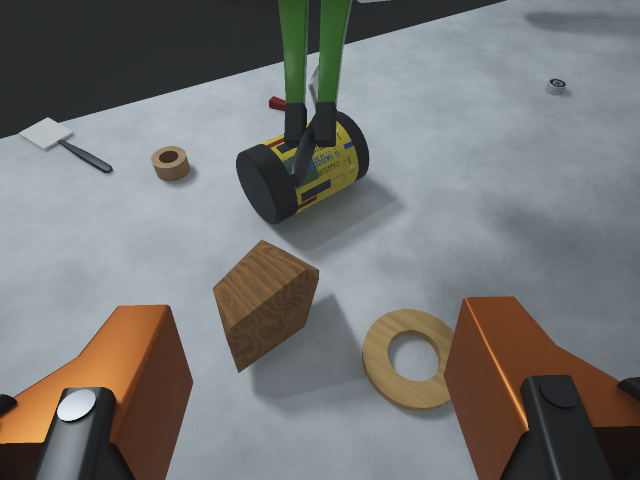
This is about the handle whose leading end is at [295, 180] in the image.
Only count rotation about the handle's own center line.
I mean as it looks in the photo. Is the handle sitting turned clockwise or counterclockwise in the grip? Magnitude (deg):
13° counterclockwise

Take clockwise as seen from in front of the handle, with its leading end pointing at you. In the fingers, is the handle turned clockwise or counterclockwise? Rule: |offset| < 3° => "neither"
Counterclockwise

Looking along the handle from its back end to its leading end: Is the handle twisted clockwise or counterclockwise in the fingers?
Clockwise

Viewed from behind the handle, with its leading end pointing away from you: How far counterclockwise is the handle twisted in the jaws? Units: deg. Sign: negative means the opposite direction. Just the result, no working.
-13
